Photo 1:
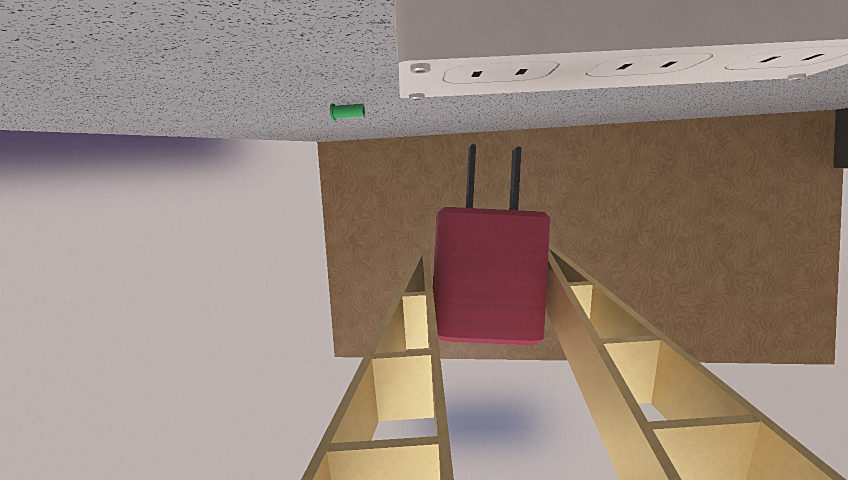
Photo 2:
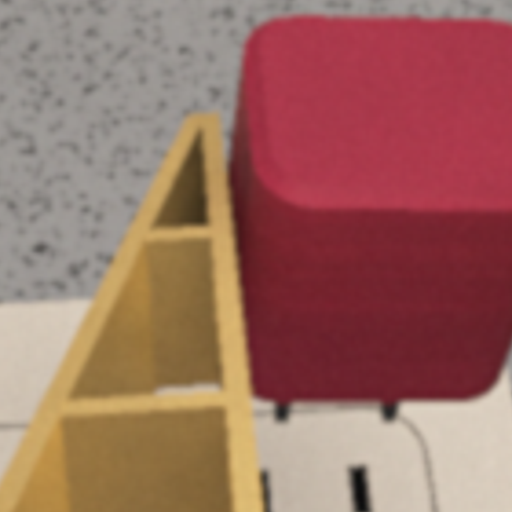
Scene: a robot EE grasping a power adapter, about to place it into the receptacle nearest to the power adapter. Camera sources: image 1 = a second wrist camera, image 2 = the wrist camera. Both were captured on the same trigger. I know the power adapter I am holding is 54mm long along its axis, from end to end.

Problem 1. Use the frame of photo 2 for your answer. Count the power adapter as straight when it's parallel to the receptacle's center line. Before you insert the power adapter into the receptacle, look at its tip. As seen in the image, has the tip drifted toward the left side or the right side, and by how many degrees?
The left side, 7 degrees
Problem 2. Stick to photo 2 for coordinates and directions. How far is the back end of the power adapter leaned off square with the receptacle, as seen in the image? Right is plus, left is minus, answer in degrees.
7°
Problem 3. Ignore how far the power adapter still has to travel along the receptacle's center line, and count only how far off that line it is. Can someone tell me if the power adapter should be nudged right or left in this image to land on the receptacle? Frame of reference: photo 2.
It should be nudged left.
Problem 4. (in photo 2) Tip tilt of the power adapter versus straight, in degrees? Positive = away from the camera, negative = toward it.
+2°
